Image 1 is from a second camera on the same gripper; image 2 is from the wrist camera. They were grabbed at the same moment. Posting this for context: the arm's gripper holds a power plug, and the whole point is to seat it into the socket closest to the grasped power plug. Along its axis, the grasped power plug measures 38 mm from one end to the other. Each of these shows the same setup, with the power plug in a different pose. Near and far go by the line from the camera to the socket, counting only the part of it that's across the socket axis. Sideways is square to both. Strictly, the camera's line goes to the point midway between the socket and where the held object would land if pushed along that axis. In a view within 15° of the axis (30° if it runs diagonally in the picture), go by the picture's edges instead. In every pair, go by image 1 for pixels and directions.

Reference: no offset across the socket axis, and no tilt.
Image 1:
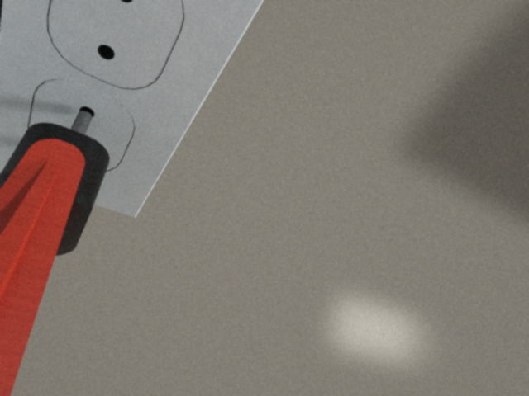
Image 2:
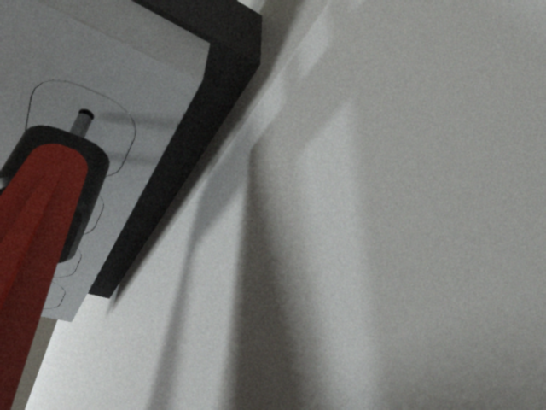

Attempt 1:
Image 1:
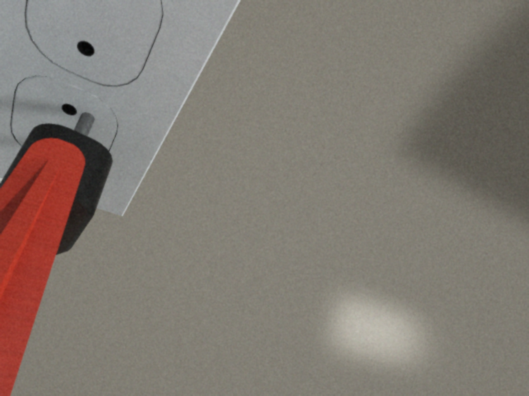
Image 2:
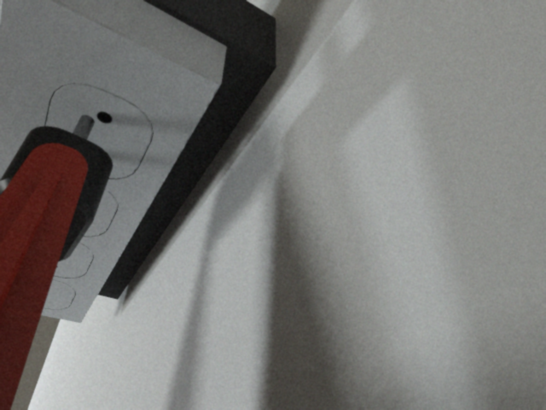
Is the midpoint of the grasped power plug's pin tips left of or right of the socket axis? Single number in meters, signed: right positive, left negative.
0.005
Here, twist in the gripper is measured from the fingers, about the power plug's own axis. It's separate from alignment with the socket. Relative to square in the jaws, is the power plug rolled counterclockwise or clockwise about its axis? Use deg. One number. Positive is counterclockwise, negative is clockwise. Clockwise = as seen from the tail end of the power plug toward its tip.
-6
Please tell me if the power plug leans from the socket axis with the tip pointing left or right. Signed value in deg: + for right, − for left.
0
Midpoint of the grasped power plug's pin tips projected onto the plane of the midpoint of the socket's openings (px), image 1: [81, 131]
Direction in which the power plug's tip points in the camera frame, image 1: [0.00, -0.77, 0.64]

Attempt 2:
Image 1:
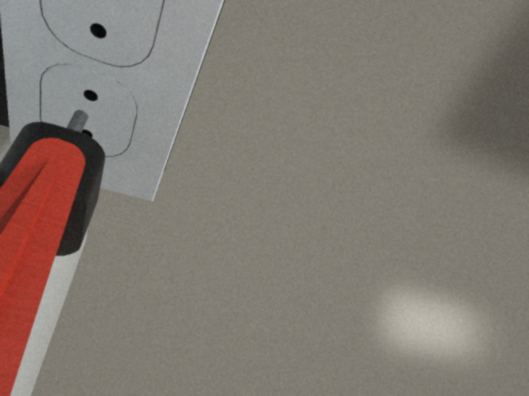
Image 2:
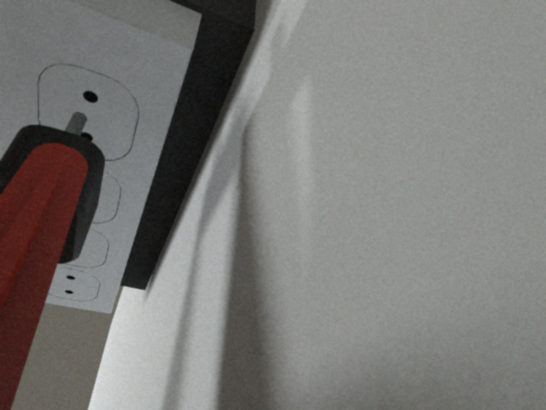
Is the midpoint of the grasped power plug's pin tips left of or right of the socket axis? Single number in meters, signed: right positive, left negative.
0.000
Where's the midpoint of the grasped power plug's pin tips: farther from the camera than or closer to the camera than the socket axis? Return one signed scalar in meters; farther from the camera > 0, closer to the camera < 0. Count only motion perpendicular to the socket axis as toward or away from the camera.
0.000
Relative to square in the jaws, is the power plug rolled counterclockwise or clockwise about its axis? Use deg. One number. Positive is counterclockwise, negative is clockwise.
7
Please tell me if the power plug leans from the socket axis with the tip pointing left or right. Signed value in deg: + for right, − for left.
0
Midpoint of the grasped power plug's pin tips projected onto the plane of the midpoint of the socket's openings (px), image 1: [88, 115]
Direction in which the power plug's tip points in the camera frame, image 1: [0.00, -0.77, 0.64]

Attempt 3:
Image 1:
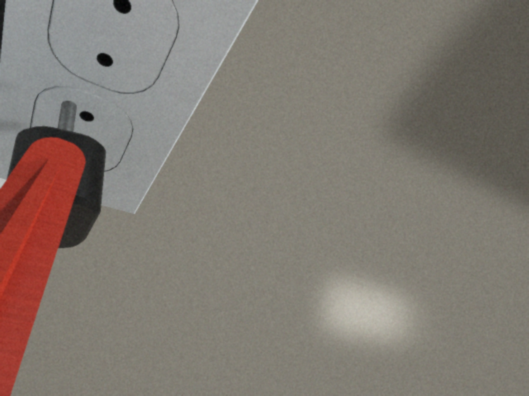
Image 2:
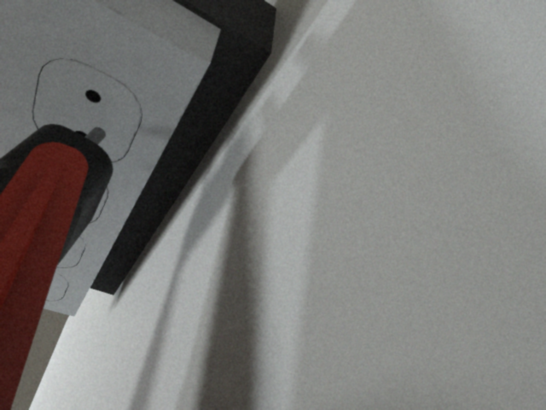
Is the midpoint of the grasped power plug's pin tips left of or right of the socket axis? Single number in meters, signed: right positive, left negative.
-0.006
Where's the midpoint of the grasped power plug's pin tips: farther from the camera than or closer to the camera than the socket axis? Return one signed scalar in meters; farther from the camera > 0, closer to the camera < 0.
-0.009
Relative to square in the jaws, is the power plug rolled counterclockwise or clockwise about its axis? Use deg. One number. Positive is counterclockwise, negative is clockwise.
1
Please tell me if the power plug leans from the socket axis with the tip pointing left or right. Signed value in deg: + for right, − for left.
-9
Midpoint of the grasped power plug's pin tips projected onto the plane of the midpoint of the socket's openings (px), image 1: [69, 110]
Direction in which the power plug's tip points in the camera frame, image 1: [-0.11, -0.89, 0.45]

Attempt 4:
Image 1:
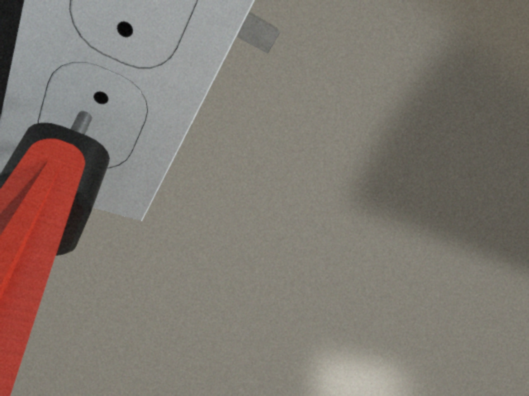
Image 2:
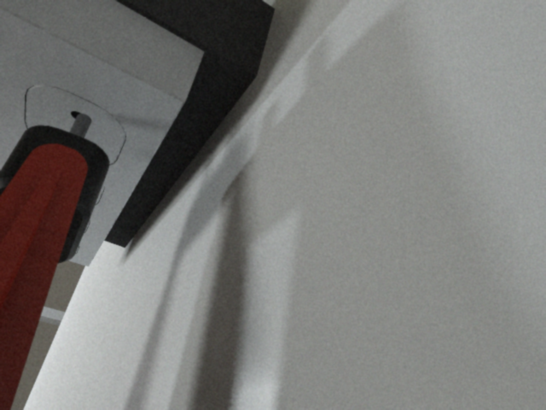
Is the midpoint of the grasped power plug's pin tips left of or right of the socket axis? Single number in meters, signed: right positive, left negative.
-0.003
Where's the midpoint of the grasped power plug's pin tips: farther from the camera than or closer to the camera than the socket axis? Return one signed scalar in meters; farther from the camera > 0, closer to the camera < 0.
0.004
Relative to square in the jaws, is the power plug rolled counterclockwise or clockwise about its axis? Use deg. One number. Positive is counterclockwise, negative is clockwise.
0
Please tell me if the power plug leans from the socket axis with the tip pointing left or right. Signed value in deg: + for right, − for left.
3
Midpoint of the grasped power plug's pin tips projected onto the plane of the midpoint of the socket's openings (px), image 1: [82, 127]
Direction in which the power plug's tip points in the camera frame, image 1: [0.00, -0.77, 0.64]

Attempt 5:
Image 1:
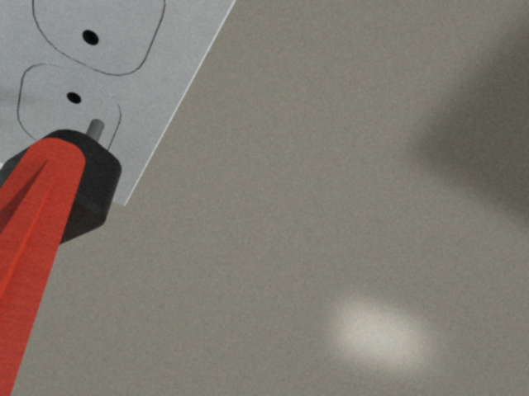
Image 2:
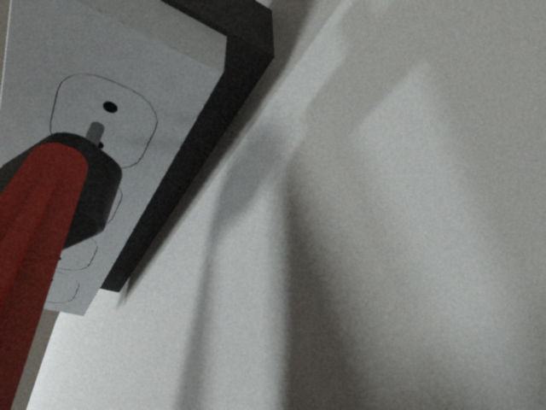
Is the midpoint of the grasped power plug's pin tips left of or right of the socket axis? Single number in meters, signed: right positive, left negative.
0.005
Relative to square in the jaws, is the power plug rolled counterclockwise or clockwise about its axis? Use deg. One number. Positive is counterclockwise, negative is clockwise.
-27
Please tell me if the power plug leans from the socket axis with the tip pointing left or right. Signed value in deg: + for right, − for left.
-1
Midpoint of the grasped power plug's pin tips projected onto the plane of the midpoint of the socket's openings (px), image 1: [86, 120]
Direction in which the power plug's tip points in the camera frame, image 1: [0.00, -0.77, 0.64]
